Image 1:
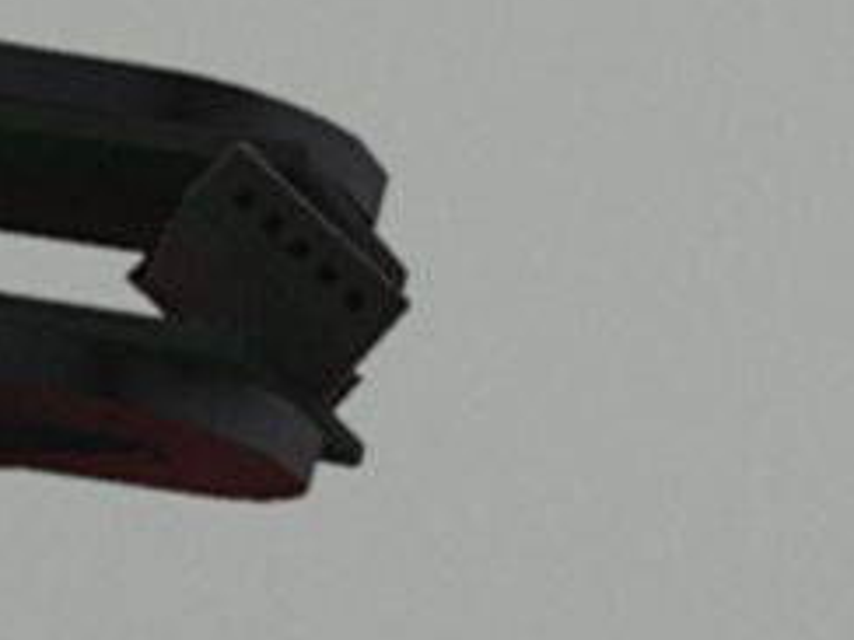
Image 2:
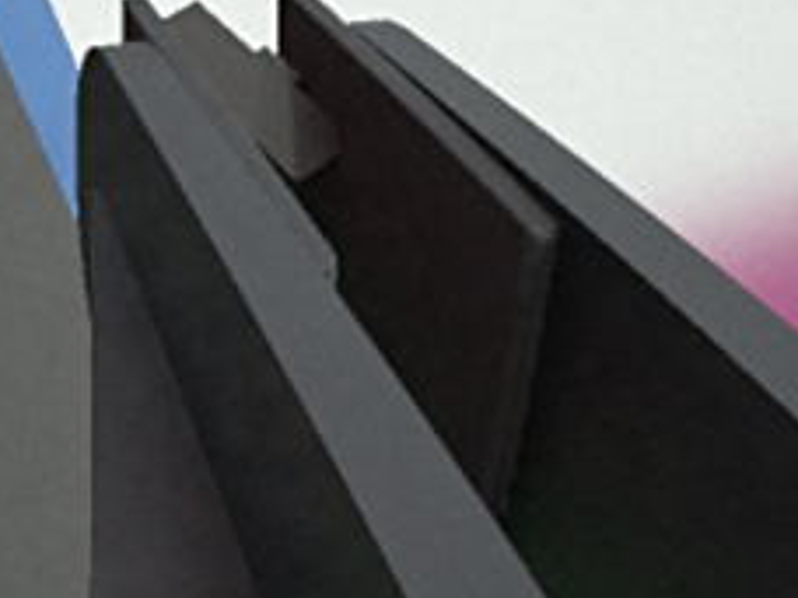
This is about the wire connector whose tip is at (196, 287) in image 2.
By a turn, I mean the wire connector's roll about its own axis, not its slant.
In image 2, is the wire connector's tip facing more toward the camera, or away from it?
Away

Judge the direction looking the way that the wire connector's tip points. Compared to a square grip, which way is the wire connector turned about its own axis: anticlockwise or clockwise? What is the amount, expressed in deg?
28° anticlockwise

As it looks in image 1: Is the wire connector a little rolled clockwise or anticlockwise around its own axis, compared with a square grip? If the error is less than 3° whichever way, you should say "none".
Clockwise

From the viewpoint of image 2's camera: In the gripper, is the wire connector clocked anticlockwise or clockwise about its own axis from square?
Anticlockwise
